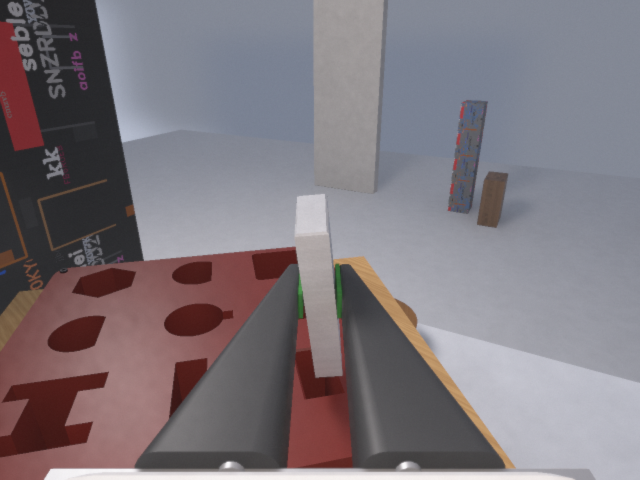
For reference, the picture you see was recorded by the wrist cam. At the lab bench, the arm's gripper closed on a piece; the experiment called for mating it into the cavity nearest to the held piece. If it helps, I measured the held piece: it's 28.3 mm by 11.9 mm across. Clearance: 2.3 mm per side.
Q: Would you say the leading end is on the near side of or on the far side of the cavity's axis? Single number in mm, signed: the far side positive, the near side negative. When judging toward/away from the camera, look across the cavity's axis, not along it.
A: -0.7
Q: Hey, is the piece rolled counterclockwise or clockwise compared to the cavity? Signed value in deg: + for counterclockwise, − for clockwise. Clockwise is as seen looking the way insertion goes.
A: -12.8
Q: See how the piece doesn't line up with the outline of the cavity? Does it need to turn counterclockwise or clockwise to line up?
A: counterclockwise
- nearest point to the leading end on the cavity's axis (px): (316, 351)
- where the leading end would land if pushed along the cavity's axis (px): (328, 371)
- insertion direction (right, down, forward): [0.00, 0.91, 0.41]
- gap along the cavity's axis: 11.0 mm
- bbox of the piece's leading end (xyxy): [317, 330, 340, 377]
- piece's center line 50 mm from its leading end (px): (318, 268)
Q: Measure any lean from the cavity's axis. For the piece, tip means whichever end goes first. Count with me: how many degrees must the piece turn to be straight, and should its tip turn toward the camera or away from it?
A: 10.3 degrees, toward the camera.
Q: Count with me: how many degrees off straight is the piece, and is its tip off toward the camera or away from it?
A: 10.3 degrees, away from the camera.
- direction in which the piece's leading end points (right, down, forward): [0.09, 0.82, 0.56]
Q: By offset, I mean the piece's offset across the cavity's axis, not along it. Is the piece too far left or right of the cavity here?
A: right
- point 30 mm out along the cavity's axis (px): (316, 317)
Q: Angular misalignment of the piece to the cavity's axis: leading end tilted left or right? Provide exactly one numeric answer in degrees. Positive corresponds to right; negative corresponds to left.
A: 5.2
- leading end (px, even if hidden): (328, 352)
